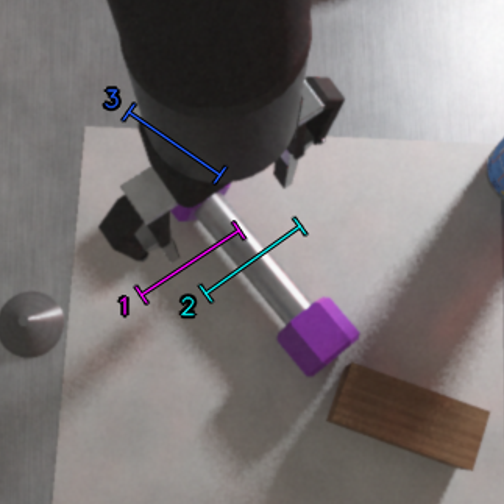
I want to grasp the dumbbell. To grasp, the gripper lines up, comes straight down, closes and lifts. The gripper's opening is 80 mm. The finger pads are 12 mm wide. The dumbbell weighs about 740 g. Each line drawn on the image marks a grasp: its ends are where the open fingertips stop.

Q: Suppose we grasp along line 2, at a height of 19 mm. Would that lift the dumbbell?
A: Yes
